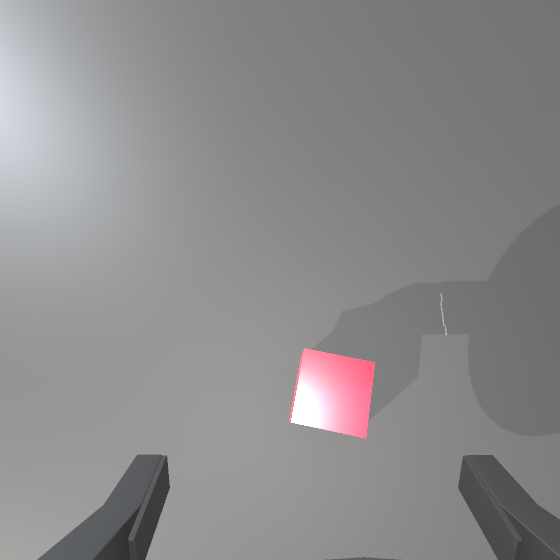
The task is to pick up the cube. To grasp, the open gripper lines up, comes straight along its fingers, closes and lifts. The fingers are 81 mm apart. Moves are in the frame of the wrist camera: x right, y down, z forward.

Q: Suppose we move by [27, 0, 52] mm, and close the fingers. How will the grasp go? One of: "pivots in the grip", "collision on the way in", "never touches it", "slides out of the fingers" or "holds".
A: holds
